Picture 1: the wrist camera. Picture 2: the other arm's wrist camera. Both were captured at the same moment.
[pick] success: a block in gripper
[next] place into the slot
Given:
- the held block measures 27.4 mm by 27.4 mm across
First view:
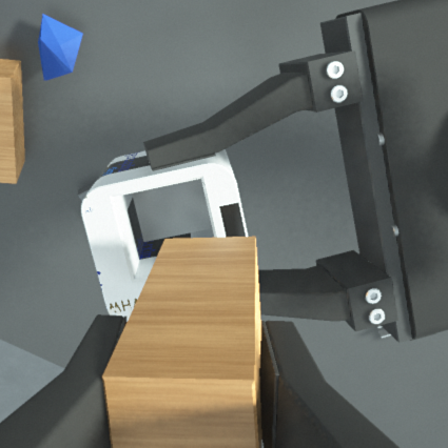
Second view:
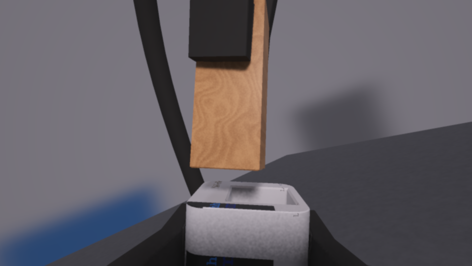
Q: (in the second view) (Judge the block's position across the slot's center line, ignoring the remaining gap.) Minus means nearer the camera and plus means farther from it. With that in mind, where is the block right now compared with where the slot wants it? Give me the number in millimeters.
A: -12.1 mm
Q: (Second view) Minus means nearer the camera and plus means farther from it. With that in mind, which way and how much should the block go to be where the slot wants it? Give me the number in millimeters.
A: +12.1 mm
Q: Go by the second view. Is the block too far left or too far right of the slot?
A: left
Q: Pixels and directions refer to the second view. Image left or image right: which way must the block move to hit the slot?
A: Image right
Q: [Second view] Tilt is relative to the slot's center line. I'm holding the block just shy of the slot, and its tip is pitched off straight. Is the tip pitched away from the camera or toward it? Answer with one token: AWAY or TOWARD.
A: TOWARD
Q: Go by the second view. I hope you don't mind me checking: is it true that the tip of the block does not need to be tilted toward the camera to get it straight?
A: Yes
